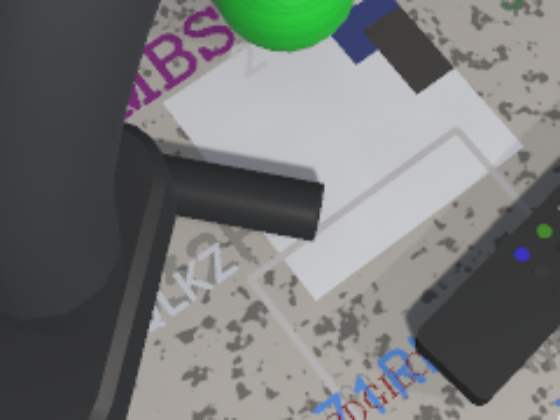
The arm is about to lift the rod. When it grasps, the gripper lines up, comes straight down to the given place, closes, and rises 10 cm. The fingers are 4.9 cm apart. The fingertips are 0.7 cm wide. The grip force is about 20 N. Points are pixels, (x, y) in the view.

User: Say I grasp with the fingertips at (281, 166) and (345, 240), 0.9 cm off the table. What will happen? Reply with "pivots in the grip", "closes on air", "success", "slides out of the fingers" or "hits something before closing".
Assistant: slides out of the fingers
